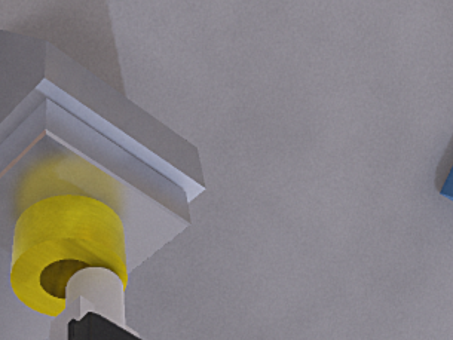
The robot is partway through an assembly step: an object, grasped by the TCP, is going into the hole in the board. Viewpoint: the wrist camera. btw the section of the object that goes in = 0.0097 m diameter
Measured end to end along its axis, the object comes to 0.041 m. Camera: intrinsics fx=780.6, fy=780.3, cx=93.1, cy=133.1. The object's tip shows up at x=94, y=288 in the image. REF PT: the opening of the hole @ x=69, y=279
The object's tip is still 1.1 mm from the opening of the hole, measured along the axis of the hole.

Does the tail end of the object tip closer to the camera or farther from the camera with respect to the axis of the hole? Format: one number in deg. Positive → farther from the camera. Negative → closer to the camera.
-8
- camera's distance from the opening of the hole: 13.5 cm
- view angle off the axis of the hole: 48°

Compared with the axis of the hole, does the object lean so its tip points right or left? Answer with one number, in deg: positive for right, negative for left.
1
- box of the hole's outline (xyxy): [39, 259, 98, 299]
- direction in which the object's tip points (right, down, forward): [0.00, -0.49, 0.87]
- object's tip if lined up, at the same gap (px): x=69, y=284
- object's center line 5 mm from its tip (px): x=94, y=308
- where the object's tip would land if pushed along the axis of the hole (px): x=94, y=283
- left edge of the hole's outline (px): x=39, y=280
